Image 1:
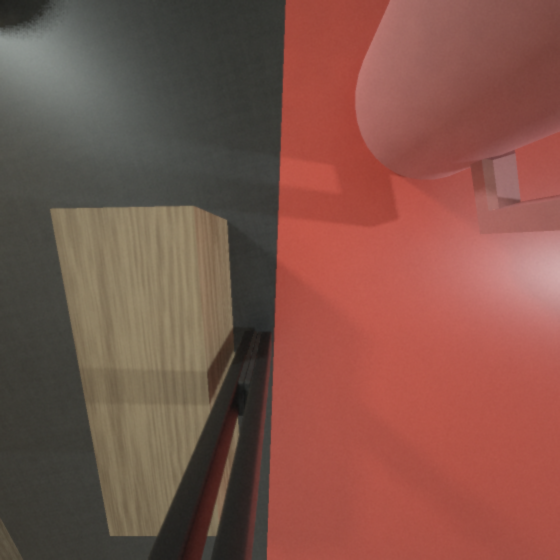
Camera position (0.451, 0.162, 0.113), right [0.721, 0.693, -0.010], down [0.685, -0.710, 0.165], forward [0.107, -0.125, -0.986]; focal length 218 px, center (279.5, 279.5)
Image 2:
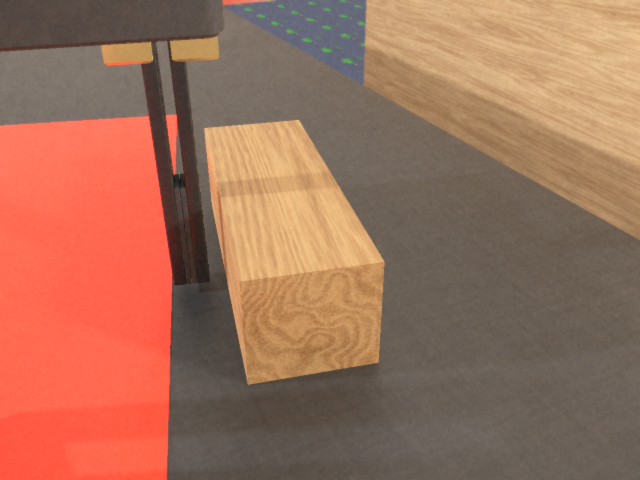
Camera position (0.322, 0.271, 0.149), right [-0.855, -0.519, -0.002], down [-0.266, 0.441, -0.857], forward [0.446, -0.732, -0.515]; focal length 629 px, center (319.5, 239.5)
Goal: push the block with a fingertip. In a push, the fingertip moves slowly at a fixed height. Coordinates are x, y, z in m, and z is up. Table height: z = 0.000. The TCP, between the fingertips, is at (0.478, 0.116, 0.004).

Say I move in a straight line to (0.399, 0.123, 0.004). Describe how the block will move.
It slides, and turns counterclockwise by about 25° (seen from above).
